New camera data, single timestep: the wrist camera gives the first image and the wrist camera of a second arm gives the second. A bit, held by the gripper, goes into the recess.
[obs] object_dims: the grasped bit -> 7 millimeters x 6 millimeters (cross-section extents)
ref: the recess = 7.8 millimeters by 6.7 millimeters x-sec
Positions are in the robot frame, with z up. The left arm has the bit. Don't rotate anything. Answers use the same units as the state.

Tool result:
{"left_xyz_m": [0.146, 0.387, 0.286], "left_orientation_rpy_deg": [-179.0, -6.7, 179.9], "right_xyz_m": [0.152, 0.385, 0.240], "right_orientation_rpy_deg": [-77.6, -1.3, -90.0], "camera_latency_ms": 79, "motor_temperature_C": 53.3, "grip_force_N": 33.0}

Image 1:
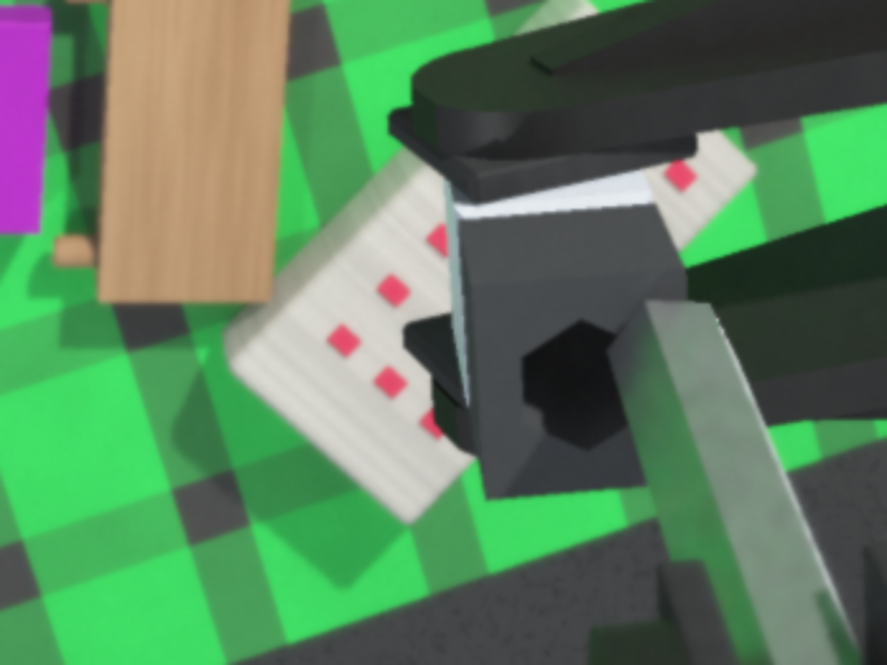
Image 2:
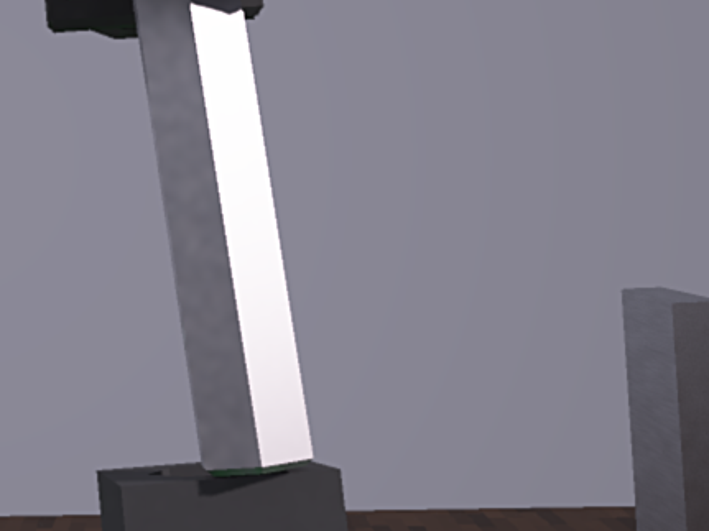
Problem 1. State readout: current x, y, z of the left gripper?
[0.146, 0.387, 0.286]
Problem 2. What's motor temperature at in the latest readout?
53.3 C
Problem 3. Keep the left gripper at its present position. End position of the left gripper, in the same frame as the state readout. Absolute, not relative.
[0.146, 0.387, 0.286]
